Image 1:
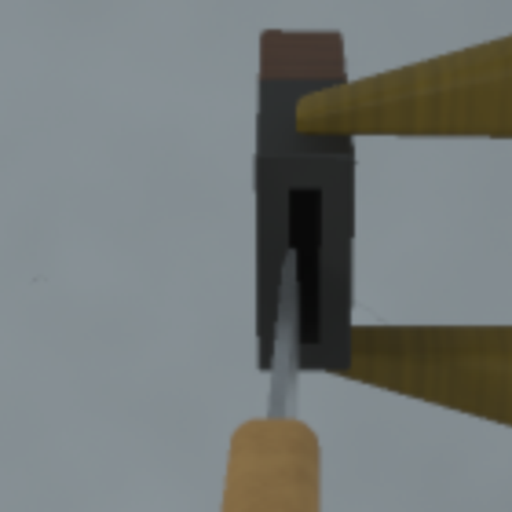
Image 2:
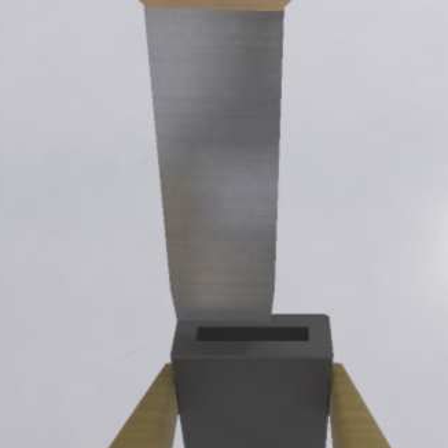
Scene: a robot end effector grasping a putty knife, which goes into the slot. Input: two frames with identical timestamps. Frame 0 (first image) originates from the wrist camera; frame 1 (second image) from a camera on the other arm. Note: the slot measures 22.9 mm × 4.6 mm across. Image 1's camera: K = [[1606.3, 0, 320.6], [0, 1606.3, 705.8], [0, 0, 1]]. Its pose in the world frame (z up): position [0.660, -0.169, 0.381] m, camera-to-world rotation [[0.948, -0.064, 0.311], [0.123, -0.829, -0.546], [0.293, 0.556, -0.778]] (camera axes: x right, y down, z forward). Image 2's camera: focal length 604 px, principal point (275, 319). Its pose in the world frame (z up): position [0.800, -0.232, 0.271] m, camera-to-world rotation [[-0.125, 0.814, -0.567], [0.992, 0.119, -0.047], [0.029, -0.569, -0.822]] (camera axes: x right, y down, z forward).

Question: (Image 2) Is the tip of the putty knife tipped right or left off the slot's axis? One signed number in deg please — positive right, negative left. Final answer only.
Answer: -2

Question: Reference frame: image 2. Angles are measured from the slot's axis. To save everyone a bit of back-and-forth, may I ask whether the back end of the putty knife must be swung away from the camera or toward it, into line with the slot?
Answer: Toward

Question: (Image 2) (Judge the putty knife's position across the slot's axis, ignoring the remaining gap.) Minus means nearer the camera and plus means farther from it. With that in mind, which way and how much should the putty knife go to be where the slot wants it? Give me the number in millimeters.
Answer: -2.2 mm

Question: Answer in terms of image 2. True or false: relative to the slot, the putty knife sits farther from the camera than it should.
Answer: True

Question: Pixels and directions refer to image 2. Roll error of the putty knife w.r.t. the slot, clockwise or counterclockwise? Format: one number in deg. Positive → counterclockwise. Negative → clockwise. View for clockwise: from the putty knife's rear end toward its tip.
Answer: 1
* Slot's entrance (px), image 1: (304, 268)
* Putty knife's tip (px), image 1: (292, 314)
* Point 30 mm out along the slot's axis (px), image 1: (306, 359)
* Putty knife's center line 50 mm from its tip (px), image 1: (279, 475)
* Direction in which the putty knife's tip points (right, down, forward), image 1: [0.02, -0.58, 0.81]
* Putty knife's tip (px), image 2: (223, 319)
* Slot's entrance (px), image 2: (252, 334)
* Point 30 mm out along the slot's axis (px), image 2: (248, 202)
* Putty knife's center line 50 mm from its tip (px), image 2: (216, 61)
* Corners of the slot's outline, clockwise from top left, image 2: (197, 326), (308, 326), (309, 341), (195, 341)
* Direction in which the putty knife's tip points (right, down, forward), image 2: [-0.03, 0.80, 0.61]
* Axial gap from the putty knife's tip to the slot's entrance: 2.4 mm
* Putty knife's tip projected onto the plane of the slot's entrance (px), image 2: (224, 328)
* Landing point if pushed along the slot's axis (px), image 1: (292, 307)
